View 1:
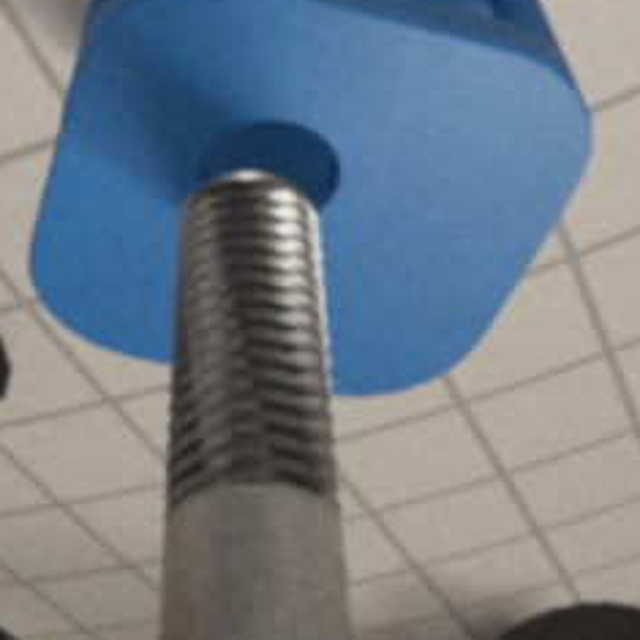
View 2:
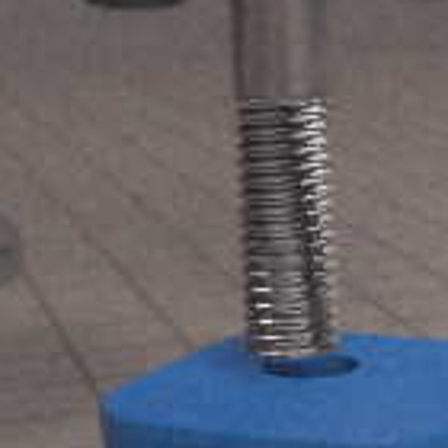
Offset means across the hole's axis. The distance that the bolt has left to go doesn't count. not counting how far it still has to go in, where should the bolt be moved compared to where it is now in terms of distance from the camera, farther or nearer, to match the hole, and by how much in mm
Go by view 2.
farther, 2.3 mm

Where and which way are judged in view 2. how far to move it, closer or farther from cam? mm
farther, 2.3 mm

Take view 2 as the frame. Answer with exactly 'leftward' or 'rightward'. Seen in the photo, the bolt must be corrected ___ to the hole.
rightward

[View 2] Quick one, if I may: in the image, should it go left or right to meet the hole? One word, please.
right
